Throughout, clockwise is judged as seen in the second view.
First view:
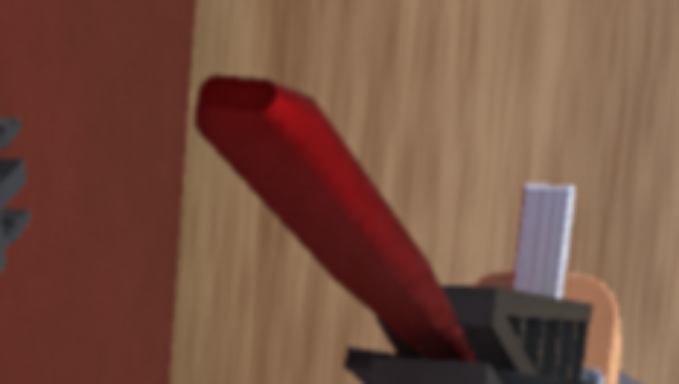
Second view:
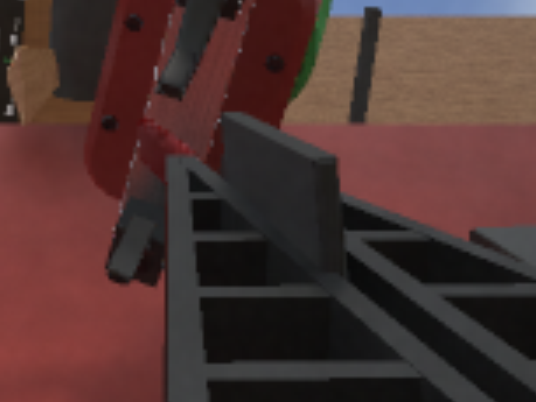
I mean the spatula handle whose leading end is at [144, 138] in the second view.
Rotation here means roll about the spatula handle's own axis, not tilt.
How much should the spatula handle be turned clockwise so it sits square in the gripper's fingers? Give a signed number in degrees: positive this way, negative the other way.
6
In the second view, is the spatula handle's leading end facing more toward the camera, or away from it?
Away
